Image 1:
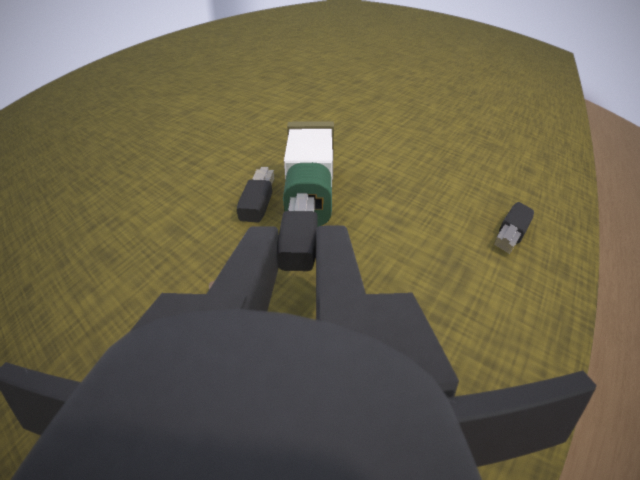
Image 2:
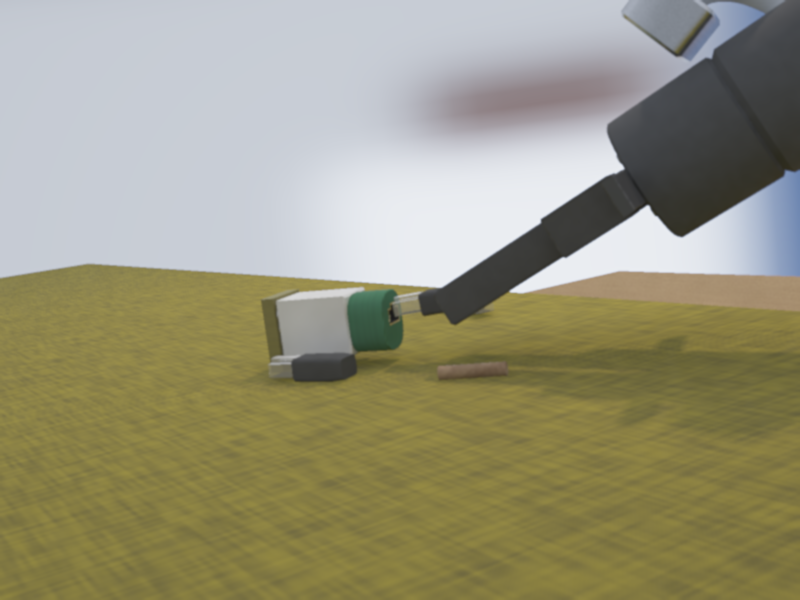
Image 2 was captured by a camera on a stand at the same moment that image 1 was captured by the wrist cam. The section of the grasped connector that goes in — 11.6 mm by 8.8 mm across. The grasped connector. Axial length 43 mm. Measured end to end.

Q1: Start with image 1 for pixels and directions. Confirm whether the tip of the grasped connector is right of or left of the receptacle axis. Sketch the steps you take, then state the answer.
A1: Tip at (302, 202), receptacle at (310, 203)
Gap along the axis ≈ 4.2 mm
Pushed straight in, it lands at (303, 197)
Its miss has a component of 7.8 px left
Scale that way ≈ 1.95 px/mm
Offset = 7.8 / 1.95 = 4.0 mm
So: left
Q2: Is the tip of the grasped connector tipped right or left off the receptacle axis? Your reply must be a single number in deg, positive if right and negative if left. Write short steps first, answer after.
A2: Tip at (302, 202)
30 mm back along its center line: (297, 241)
If it were straight, that would be at (299, 246)
The difference has a component of 2.0 px left
At about 2.31 px/mm, that's 2.0 / 2.31 = 0.9 mm
Its tail end leans asin(0.9 / 30) = 2° that way, so its tip points right
So: +2
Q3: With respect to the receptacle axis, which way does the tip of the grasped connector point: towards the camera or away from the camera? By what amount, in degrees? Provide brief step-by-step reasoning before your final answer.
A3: If it were straight, the grasped connector would be seen about 39° from end-on
It's seen about 34° from end-on
Its tail end leans 39 - 34 = 5° towards the camera, so its tip points away from the camera
So: away, 5°
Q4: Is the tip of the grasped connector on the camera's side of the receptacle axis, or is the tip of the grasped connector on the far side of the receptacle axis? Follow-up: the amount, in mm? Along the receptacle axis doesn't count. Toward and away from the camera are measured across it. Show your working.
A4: Image 1: tip at (302, 202), receptacle at (310, 203)
Image 2: tip at (397, 307), receptacle at (393, 314)
Let g be the gap along the axis, d the offset away from image 1's camera, and s the offset to the right in image 1
s ≈ -4.0 mm
In image 1 it looks -0.3 mm out along the axis: 0.63 g + 0.77 d + 0.01 s = -0.3
In image 2 it looks 2.2 mm out along the axis: 0.92 g + 0.04 d + 0.39 s = 2.2
Solving: g = 4.3 mm, d = -3.8 mm
So: camera's side, 3.8 mm
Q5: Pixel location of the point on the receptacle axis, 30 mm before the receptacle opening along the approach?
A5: (308, 245)
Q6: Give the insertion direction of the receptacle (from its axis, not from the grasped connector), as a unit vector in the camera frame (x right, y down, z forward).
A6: [0.01, -0.71, 0.70]
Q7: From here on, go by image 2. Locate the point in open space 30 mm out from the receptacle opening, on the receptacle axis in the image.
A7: (449, 311)
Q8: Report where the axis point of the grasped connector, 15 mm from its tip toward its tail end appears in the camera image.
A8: (425, 303)
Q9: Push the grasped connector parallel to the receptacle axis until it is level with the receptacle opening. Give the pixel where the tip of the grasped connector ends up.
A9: (390, 308)
